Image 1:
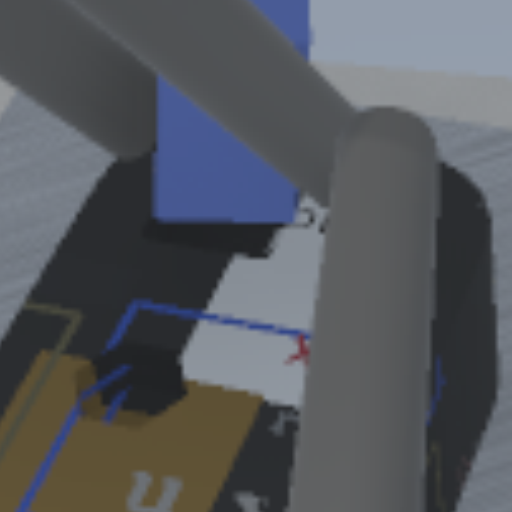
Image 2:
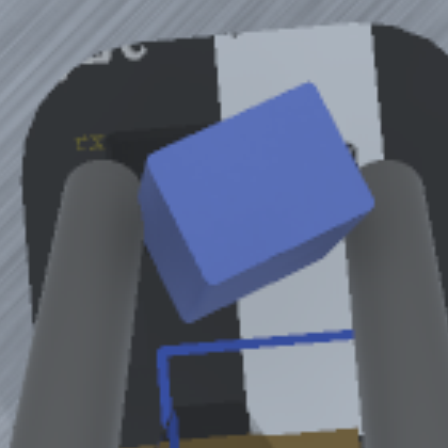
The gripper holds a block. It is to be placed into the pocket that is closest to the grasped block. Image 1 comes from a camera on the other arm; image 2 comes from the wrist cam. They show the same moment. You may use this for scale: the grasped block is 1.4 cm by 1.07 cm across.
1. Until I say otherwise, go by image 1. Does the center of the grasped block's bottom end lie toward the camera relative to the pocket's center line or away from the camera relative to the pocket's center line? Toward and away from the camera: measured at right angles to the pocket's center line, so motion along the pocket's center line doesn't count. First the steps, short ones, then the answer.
Tip at [224, 187], pocket at [222, 212]
Gap along the axis ≈ 9.2 mm
Pushed straight in, it lands at [235, 253]
Its miss has a component of 42.1 px toward the camera
Scale that way ≈ 6.44 px/mm
Offset = 42.1 / 6.44 = 6.5 mm
Answer: Toward
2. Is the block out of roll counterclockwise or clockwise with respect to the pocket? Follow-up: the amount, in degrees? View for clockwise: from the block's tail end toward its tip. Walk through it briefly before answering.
Across its tip, its midline runs from [155, 184] to [294, 189]
Matched to the pocket, that would run from [160, 169] to [290, 205]
So it's rolled about 21° counterclockwise
Answer: Counterclockwise, 21 degrees
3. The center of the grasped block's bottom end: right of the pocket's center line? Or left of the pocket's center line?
Right
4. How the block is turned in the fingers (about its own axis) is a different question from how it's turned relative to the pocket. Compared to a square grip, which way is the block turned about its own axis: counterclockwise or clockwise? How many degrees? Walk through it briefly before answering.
Across its tip, its midline runs from [155, 184] to [294, 189]
Square in the fingers, that would run from [163, 165] to [287, 209]
So it's rolled about 27° counterclockwise
Answer: Counterclockwise, 27 degrees
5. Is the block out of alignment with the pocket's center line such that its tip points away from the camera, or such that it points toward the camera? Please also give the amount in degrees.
Toward, 1 degree
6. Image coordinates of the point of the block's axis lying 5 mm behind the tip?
[227, 148]
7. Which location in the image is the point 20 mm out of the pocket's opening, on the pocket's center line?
[197, 64]
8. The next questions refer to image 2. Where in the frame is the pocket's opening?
[188, 187]
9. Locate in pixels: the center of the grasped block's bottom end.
[230, 235]
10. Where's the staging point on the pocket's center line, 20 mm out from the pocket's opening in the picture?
[174, 161]
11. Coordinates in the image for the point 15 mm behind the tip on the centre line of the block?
[250, 200]
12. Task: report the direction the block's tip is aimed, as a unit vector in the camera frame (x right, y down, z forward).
[-0.12, 0.17, 0.98]
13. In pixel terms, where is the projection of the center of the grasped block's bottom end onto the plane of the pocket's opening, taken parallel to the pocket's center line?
[232, 242]
